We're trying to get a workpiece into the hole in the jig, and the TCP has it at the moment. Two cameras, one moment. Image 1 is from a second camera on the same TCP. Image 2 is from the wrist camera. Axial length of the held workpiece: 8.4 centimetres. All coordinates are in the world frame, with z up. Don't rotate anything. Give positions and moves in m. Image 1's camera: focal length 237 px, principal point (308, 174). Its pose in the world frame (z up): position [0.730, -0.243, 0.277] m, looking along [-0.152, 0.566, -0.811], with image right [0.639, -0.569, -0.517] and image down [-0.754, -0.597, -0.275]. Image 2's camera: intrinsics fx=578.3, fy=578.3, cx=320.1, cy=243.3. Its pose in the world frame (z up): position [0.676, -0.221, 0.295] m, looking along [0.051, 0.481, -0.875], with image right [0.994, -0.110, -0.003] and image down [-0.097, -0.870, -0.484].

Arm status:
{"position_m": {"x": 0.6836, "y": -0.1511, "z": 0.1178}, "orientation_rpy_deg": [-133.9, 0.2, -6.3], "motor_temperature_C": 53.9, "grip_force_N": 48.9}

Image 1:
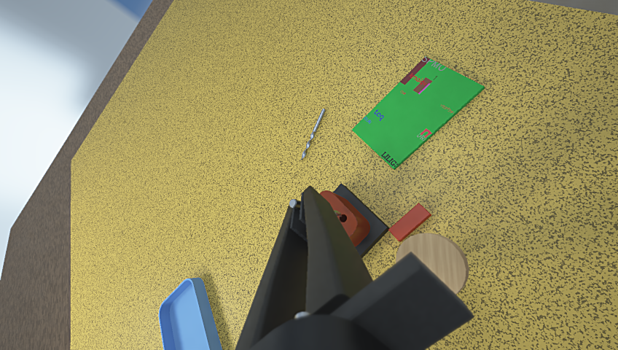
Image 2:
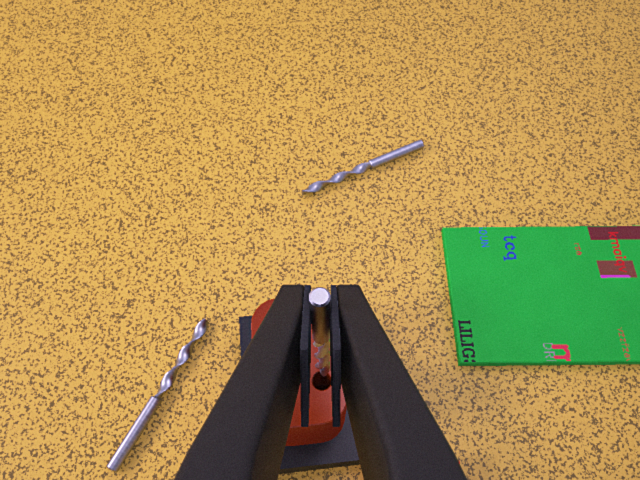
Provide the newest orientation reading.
[-133.9, 0.2, -6.3]
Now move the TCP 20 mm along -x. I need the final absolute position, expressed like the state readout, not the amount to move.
{"x": 0.6636, "y": -0.1511, "z": 0.1178}
